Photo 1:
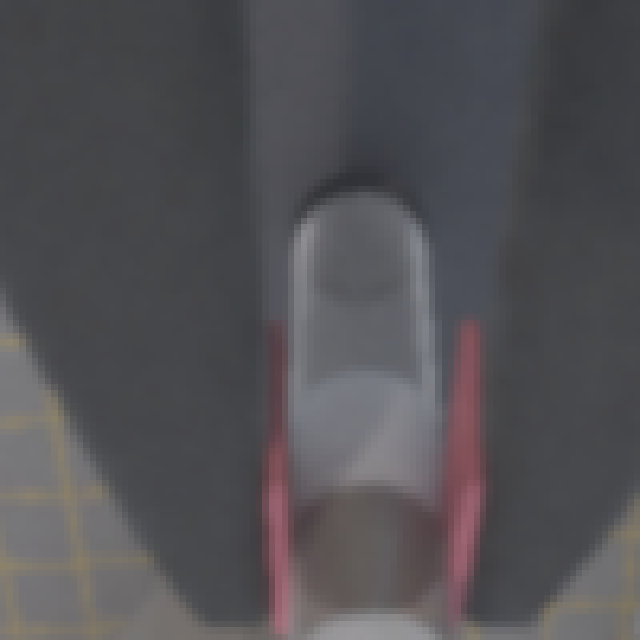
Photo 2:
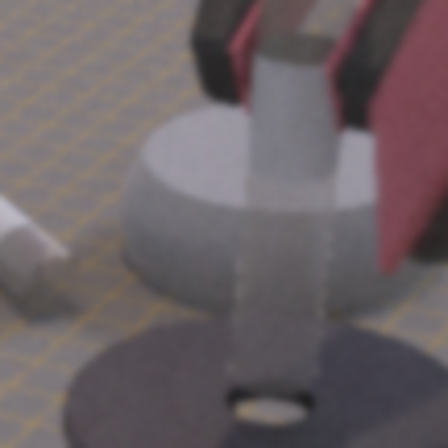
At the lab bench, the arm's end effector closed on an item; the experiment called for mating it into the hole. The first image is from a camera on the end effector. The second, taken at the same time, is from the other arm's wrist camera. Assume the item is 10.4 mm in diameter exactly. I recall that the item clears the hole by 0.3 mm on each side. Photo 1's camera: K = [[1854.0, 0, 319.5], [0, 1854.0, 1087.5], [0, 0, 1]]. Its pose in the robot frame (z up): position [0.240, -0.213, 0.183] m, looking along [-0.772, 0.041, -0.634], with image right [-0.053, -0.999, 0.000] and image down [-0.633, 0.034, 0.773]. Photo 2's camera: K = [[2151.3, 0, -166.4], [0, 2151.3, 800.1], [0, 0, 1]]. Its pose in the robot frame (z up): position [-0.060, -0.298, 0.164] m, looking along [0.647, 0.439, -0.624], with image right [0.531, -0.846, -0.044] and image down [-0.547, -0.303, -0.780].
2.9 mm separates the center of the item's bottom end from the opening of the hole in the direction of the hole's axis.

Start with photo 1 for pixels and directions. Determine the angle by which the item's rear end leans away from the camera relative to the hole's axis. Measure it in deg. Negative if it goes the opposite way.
0

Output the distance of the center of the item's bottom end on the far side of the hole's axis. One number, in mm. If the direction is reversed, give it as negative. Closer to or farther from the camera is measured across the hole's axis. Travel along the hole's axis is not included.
-0.3

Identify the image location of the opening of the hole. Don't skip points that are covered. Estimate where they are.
[359, 239]

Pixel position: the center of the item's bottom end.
[359, 252]

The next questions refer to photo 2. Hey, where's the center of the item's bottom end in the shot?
[272, 378]

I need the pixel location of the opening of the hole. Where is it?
[269, 400]

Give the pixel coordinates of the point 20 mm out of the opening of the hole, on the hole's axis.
[283, 248]

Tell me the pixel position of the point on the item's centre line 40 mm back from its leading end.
[302, 53]

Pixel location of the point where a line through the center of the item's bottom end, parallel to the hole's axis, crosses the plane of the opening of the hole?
[270, 399]

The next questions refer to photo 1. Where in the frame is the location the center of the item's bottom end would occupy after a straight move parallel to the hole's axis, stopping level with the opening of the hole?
[359, 235]

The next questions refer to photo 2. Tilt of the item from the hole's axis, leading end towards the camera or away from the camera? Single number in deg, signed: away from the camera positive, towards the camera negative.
0
